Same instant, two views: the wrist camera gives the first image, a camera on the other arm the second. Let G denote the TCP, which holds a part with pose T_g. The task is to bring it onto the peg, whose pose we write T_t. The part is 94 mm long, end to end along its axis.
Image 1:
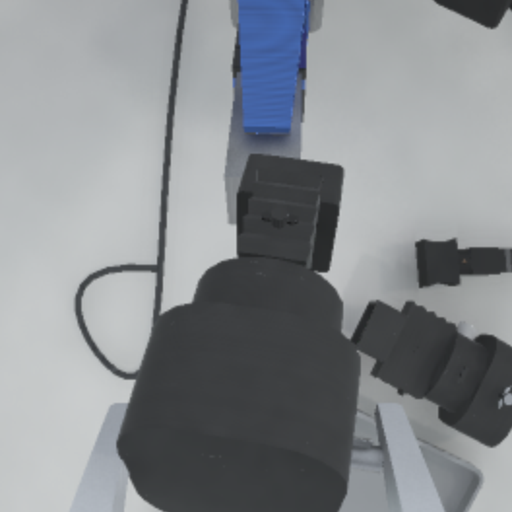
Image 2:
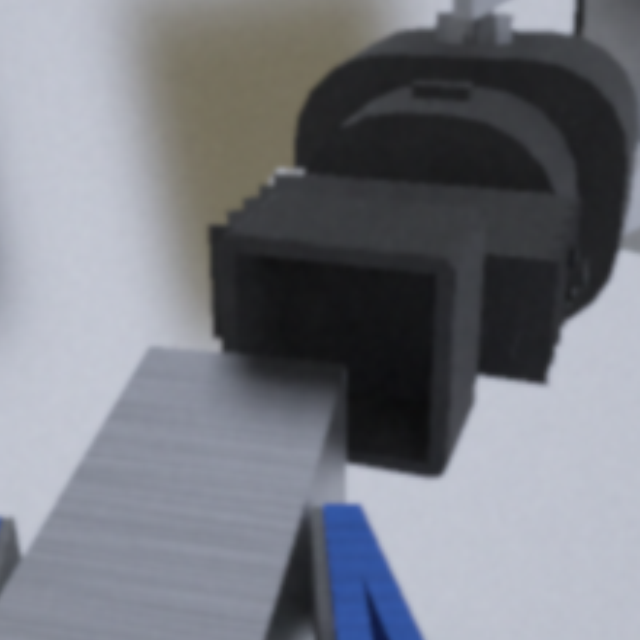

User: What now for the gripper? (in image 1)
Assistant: Swing the part's rear end 7 deg right and 7 deg farther from the camera, pivoting on its leading end. Shift the part 9 mm left and 9 mm farther from the camera. Then guide it straight on.

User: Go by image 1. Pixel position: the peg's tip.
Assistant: (262, 202)

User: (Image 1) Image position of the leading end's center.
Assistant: (293, 194)

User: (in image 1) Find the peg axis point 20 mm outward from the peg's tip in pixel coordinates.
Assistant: (259, 253)

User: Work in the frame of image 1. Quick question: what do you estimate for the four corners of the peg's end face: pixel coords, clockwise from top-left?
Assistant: (224, 177), (300, 179), (297, 226), (228, 224)

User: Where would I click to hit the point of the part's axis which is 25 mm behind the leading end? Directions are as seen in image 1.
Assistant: (281, 253)

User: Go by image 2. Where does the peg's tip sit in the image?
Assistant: (250, 437)

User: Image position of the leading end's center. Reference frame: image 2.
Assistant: (331, 358)

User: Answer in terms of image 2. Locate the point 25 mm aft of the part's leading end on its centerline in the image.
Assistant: (387, 281)

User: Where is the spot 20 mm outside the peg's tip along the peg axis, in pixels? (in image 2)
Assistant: (285, 347)

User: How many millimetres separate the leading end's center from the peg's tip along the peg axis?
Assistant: 4 mm

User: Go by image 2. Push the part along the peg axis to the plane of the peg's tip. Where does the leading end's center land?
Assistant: (325, 377)

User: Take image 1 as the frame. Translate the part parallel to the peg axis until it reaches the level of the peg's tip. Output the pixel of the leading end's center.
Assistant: (293, 184)

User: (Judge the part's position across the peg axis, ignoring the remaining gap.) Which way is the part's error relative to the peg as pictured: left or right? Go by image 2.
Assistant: Right

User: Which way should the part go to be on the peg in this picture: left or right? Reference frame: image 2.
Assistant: left
